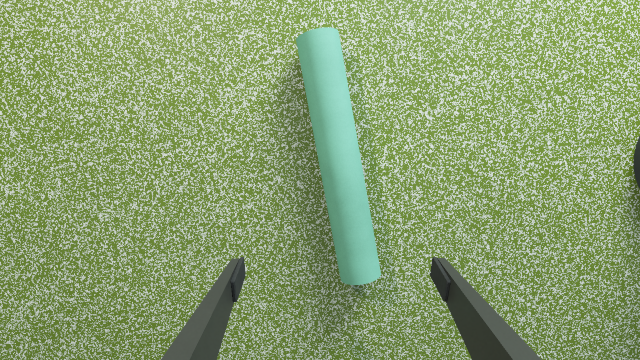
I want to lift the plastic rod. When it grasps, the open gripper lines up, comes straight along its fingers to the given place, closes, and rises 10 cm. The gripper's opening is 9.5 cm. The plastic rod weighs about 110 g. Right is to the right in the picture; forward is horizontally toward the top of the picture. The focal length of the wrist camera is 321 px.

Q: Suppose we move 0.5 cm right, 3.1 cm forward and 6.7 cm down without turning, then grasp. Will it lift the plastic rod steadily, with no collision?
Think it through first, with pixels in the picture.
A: Open fingertips: (272, 189) and (406, 189)
Their height above the table: 1.7 cm
Way in: clear.
The fingers overlap it by 1.5 cm from their tips.
Width at the pads: 3.0 cm
Once gripped, the pads press on it about 15° from head-on.
Weight: about 110 g
Center of mass: (339, 160)
The pads can hold that.
Answer: Yes.

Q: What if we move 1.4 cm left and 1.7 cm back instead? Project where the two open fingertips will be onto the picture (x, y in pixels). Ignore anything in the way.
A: (219, 298) and (403, 298)

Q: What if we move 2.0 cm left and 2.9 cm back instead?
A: (207, 320) and (390, 320)

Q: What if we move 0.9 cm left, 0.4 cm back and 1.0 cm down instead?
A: (232, 266) and (407, 266)

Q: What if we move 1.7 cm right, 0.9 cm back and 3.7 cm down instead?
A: (285, 260) and (436, 259)

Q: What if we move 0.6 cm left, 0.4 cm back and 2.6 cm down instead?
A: (244, 257) and (404, 257)

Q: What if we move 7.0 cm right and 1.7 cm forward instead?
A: (382, 232) and (569, 232)

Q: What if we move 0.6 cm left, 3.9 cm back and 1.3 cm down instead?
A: (241, 325) and (410, 324)
